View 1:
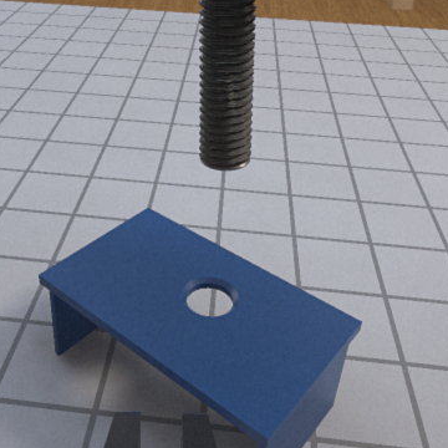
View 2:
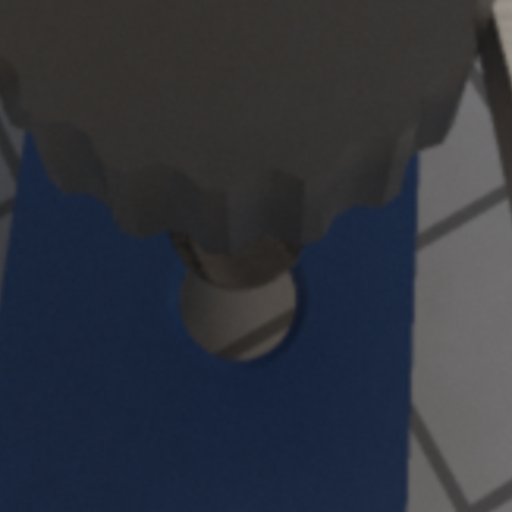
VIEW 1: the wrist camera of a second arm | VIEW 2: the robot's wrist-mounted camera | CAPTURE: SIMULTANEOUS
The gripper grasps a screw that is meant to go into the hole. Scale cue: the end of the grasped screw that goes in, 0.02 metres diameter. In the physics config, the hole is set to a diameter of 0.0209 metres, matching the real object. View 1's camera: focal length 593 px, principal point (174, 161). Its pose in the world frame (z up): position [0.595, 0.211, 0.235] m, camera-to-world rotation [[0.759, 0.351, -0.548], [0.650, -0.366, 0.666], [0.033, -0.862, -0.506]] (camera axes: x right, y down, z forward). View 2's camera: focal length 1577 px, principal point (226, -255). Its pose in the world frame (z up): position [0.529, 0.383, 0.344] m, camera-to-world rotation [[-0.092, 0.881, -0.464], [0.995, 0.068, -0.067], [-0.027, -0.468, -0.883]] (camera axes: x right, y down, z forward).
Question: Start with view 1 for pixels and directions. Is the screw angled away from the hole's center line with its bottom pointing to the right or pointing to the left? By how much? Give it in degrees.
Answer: right, 4°
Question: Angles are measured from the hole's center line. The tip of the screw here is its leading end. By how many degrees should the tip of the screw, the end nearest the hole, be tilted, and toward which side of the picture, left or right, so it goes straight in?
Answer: 4° to the left
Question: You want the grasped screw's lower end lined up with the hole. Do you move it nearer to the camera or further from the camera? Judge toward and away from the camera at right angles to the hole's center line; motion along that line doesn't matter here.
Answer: nearer
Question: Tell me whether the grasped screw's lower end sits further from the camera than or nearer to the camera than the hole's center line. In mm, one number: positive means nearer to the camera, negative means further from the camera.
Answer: -1.3
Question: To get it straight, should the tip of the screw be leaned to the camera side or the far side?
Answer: Lean it 3° to the far side.
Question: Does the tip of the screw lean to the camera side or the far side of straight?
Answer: It leans to the camera side, by 3°.
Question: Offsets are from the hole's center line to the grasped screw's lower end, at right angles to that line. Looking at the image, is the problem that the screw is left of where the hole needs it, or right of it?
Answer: It's right of it.
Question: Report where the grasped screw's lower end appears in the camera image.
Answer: (225, 159)
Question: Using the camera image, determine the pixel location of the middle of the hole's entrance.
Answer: (210, 295)
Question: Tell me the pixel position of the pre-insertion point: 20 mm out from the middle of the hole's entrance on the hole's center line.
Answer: (213, 260)
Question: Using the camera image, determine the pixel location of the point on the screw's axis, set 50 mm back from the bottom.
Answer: (227, 30)
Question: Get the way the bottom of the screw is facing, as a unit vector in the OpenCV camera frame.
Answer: [0.02, 0.89, 0.46]
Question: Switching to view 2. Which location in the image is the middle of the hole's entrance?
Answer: (237, 296)
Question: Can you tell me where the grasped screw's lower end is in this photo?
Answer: (239, 220)
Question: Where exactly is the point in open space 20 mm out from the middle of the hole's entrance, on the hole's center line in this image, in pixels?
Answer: (234, 276)
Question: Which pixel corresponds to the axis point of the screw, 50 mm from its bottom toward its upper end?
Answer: (235, 94)
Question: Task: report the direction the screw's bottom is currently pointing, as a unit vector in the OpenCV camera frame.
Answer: [0.02, 0.53, 0.85]
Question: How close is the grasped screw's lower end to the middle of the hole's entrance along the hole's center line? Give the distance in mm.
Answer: 68.5 mm
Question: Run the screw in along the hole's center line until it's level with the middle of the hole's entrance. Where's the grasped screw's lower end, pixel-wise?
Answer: (247, 298)
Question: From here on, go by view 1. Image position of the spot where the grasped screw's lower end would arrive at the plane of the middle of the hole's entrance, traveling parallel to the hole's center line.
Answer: (213, 294)
